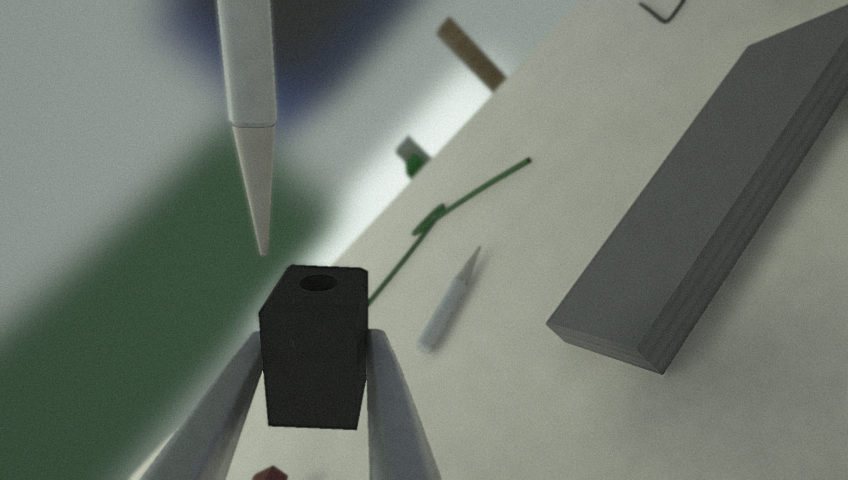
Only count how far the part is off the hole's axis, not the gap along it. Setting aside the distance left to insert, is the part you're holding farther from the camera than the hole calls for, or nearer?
Nearer
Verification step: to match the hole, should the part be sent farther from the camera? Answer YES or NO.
YES
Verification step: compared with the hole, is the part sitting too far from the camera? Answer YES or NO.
NO
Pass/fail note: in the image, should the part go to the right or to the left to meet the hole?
To the right
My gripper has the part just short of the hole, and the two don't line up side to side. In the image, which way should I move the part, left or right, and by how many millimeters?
Right, 11 mm
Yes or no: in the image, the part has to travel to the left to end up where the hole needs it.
No
